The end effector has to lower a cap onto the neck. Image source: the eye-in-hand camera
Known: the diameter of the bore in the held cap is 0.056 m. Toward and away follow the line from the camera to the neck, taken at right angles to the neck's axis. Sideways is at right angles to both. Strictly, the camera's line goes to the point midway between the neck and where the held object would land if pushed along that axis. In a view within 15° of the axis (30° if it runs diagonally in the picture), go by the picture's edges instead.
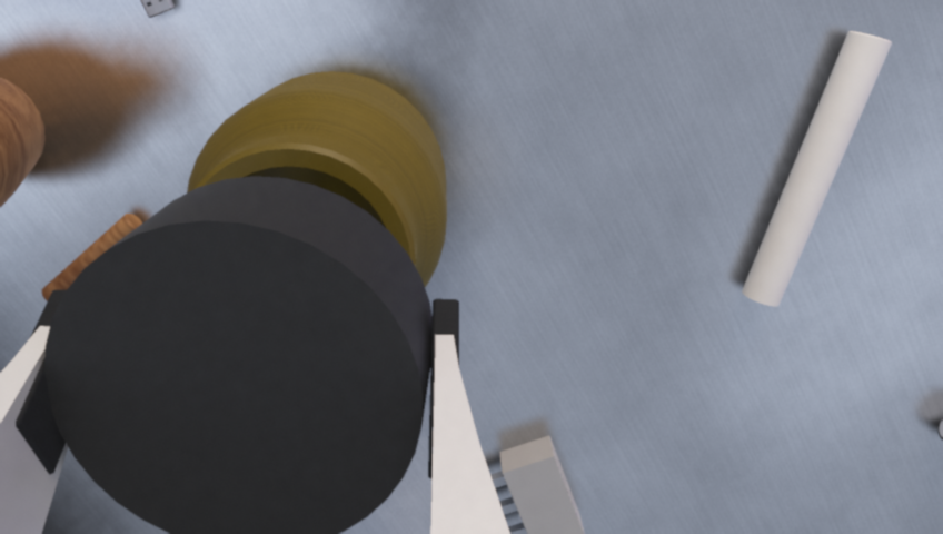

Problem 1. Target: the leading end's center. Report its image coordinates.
[275, 330]

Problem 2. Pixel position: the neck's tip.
[295, 262]

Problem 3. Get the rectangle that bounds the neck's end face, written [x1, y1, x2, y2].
[179, 149, 410, 364]

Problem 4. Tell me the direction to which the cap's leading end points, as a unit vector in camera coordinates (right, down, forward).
[0.02, -0.37, 0.93]

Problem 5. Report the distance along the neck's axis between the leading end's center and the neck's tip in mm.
31.9 mm

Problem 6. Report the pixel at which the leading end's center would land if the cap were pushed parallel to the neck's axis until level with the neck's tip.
[304, 270]

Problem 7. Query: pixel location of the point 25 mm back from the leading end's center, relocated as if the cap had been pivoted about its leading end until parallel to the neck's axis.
[243, 396]

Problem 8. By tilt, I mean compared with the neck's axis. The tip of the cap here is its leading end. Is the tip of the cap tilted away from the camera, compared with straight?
No

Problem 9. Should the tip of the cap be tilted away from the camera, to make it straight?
Yes

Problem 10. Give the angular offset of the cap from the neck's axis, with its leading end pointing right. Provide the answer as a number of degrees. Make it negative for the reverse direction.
2

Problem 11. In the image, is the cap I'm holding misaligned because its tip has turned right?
Yes
